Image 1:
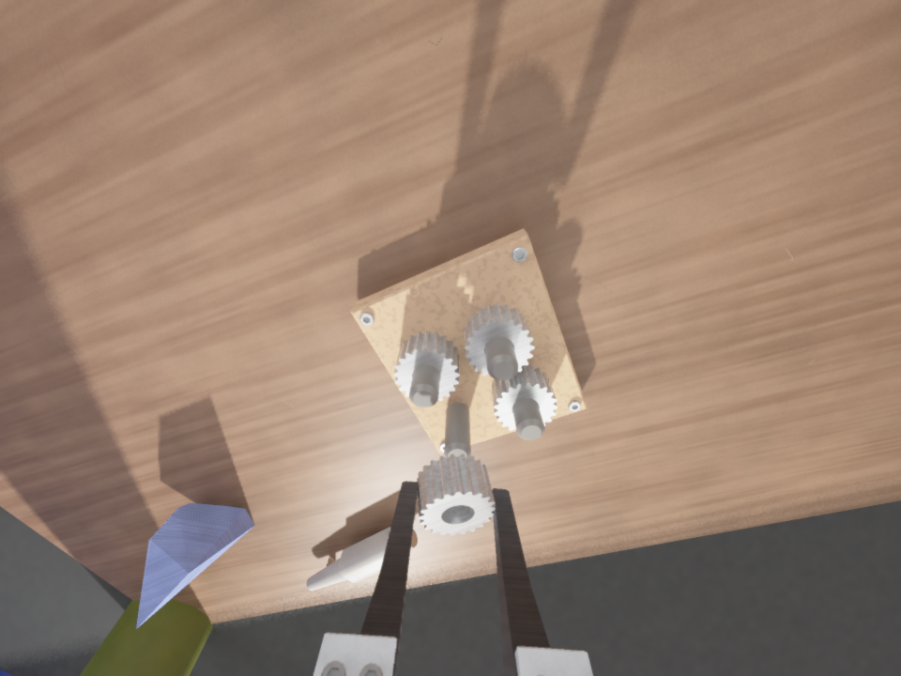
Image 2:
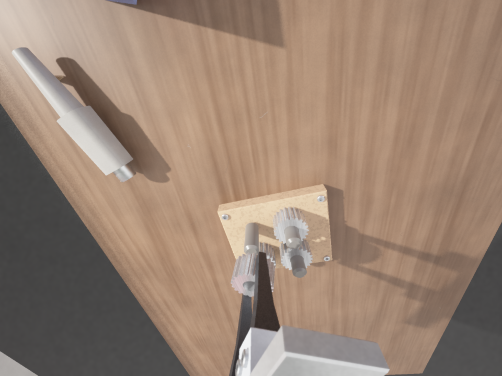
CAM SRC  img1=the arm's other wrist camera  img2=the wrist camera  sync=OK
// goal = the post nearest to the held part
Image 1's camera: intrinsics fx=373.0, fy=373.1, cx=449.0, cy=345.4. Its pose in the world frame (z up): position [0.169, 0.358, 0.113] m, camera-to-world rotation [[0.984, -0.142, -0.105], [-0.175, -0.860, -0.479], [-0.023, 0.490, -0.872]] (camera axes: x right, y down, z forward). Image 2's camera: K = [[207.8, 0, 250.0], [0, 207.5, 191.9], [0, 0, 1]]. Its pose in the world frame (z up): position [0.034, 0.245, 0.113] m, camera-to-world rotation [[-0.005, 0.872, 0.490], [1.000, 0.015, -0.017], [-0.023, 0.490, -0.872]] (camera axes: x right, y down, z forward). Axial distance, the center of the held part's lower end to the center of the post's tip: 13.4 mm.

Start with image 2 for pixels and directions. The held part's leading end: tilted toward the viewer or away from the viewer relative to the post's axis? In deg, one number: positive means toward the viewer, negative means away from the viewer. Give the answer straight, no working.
7
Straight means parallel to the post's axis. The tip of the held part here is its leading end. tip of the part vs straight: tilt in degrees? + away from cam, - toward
-7°
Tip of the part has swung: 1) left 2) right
2
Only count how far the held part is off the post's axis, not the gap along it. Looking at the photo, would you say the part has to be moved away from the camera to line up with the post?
Yes
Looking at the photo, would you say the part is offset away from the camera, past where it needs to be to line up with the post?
No
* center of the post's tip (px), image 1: (457, 455)
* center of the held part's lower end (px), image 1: (452, 476)
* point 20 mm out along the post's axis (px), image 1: (457, 496)
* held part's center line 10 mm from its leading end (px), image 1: (455, 500)
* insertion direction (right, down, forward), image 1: [0.02, -0.49, 0.87]
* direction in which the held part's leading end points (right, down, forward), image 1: [-0.12, -0.58, 0.81]
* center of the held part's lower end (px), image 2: (255, 265)
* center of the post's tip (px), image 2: (251, 252)
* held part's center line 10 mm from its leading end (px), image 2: (253, 278)
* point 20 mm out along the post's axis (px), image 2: (250, 274)
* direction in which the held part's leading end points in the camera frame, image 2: [0.16, -0.59, 0.79]
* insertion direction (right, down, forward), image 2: [0.02, -0.49, 0.87]
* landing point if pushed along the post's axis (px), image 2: (255, 250)
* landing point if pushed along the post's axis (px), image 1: (452, 451)
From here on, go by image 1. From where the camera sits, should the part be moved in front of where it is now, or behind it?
behind
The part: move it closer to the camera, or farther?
Farther
